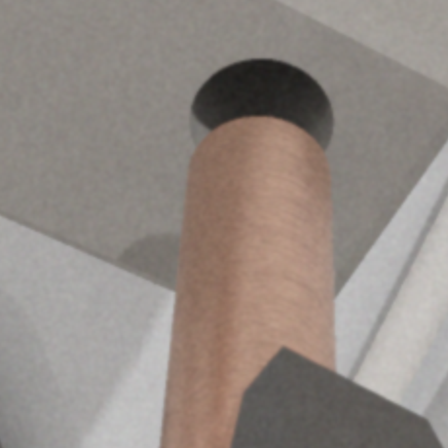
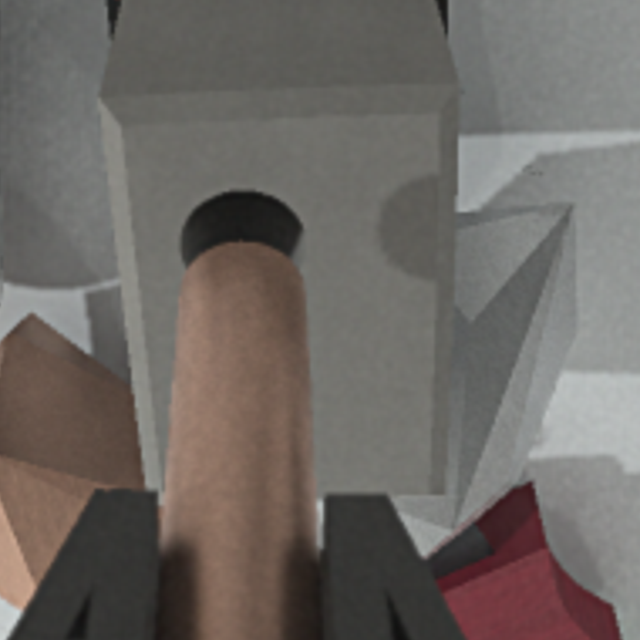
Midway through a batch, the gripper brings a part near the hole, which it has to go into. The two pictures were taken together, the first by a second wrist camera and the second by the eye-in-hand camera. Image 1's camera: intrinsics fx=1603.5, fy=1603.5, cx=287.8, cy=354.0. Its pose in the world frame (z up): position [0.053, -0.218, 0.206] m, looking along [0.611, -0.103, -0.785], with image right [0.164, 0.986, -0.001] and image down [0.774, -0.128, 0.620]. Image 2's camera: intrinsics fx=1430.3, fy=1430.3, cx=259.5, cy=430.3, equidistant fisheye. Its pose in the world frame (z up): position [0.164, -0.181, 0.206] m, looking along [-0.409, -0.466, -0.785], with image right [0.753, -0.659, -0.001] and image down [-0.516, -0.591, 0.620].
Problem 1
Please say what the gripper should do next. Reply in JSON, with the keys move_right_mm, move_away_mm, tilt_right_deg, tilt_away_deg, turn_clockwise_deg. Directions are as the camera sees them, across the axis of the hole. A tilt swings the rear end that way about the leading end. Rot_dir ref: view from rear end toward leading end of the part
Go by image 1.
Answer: {"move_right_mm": 0.1, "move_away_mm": 0.0, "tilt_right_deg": 0, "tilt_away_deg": 0, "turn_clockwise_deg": 0}
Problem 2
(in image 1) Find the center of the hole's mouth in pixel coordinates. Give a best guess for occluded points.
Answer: [261, 123]
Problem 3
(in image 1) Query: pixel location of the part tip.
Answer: [259, 179]
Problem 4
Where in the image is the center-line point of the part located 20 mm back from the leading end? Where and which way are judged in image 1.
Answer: [253, 338]
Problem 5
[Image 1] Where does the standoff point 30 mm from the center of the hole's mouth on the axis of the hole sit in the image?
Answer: [255, 350]
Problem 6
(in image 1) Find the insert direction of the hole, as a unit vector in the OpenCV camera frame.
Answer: [0.00, -0.62, 0.78]
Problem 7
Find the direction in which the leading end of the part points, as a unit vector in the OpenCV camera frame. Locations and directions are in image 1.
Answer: [0.01, -0.62, 0.78]
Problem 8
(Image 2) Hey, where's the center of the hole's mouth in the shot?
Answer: [243, 245]
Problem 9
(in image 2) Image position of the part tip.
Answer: [242, 295]
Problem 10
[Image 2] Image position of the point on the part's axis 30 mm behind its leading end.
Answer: [240, 526]
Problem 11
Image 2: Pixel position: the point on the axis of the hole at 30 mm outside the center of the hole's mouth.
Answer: [238, 449]
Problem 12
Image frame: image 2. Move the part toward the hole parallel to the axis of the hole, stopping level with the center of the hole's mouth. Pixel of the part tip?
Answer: [243, 245]
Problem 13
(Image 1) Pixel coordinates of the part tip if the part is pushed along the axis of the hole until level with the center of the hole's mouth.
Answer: [260, 123]
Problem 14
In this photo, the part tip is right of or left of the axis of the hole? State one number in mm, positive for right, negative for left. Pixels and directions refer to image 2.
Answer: 0
